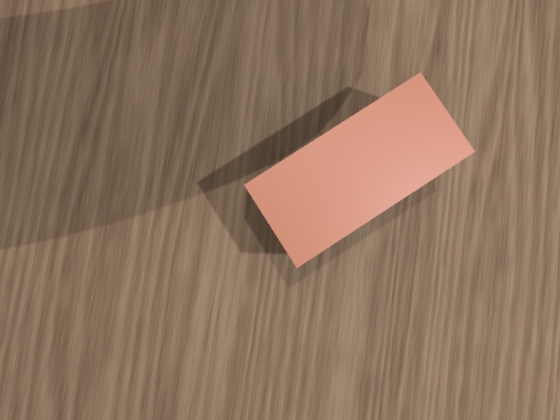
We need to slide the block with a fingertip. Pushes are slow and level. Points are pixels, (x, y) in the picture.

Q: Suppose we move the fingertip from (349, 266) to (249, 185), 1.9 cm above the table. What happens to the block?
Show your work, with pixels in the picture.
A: In the picture, it goes mostly left.
The center of mass is at (348, 172).
The push's line passes below the center of mass.
Pushing left, below the center of mass, turns it clockwise.
Answer: It slides, and turns clockwise by about 50° (seen from above).
